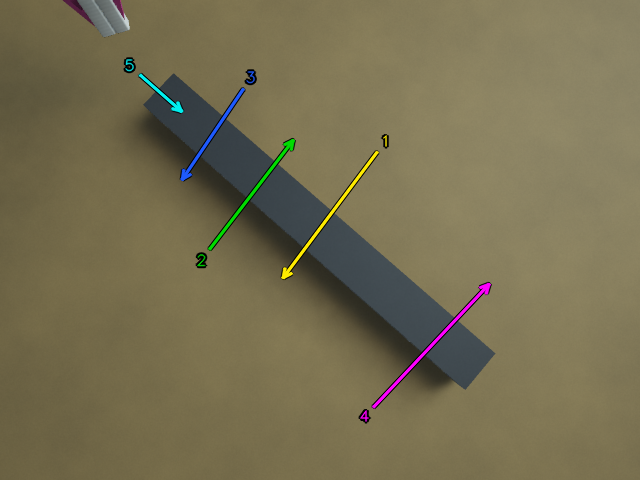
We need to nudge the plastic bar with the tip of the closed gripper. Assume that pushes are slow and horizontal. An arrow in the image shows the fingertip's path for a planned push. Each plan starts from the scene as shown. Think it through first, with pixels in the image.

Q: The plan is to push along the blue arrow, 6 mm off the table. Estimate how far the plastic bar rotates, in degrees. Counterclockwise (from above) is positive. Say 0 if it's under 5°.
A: Center of mass: (313, 227)
Path: (243, 89) to (182, 179)
Looking along the push, its line passes 80 mm right of the center of mass.
Pushing on the right turns it counterclockwise.
Answer: 19

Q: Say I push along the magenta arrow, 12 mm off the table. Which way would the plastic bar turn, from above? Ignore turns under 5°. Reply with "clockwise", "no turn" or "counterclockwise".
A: Center of mass: (313, 227)
Path: (373, 406) to (488, 284)
Looking along the push, its line passes 91 mm right of the center of mass.
Pushing on the right turns it counterclockwise.
Answer: counterclockwise
